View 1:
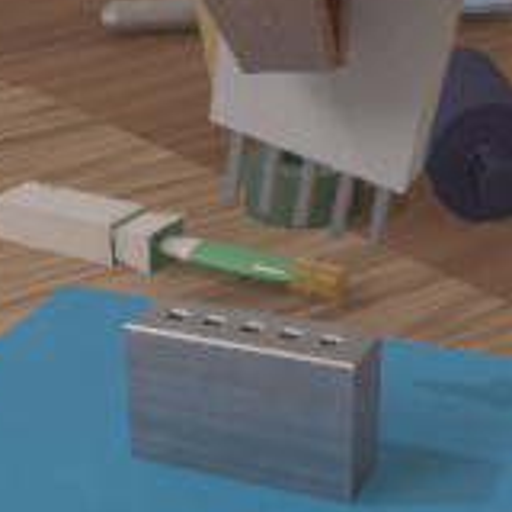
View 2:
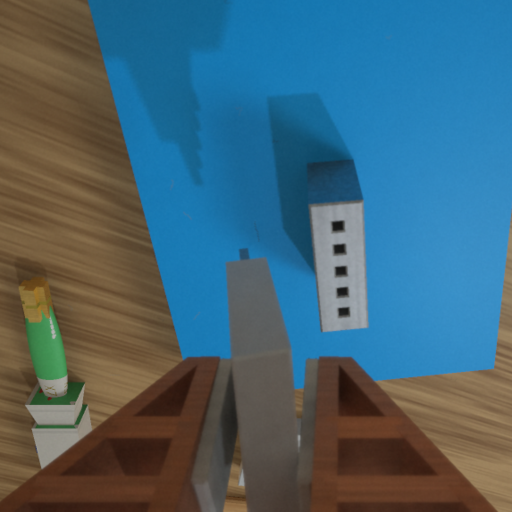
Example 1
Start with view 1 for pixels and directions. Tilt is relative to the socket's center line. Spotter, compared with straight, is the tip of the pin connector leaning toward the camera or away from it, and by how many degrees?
Away from the camera, 14.4°
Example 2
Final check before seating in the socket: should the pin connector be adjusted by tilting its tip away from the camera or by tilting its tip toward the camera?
It should be adjusted by tilting its tip 14.4° toward the camera.
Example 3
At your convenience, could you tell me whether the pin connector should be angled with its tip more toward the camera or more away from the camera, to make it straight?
Toward
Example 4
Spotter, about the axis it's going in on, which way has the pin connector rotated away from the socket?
Clockwise
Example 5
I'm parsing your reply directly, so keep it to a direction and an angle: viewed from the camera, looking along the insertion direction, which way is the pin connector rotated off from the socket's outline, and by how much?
clockwise 2.8°
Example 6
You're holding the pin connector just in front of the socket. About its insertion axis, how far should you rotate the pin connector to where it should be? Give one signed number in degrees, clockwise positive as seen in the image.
-2.8°
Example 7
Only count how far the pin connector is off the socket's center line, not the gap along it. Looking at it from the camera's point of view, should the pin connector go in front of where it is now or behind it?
front
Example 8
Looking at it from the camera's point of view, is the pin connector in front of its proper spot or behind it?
behind
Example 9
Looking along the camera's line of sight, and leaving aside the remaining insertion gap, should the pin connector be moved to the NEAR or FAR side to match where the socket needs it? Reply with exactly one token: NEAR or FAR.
NEAR
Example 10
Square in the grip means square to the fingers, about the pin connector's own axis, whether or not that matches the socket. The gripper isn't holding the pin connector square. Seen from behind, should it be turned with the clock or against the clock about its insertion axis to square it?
It should be turned with the clock.
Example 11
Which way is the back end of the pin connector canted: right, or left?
It's canted right.
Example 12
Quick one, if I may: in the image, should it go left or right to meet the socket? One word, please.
left
